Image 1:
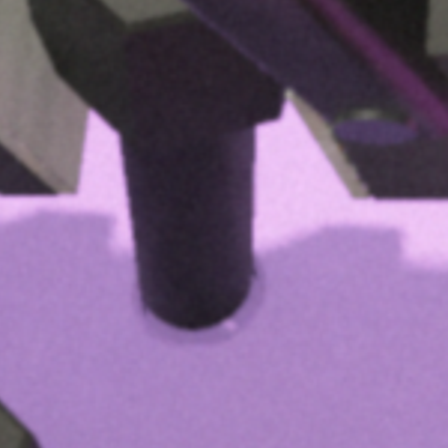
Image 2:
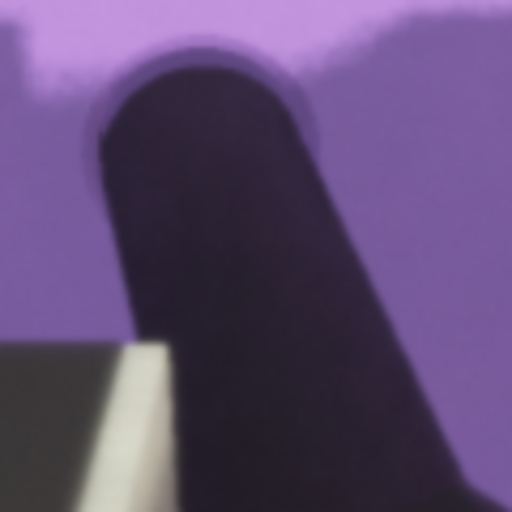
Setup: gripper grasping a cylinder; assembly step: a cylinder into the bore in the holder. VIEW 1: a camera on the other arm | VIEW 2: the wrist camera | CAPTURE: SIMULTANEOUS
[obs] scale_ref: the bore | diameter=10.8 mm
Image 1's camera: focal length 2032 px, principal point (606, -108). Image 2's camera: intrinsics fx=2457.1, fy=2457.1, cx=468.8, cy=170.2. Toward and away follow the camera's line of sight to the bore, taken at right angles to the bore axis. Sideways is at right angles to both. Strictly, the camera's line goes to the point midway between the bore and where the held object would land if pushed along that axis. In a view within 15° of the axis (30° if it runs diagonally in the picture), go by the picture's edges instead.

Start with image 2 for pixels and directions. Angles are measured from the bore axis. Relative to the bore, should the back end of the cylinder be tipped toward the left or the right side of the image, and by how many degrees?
Toward the left side, 8 degrees

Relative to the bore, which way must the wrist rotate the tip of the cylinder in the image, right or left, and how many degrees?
Right, 8 degrees

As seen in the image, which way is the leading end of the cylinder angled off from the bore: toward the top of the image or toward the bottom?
top

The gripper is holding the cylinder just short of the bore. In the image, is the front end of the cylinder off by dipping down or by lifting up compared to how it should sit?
up

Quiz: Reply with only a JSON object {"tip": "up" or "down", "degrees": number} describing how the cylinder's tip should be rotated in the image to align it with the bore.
{"tip": "down", "degrees": 8}
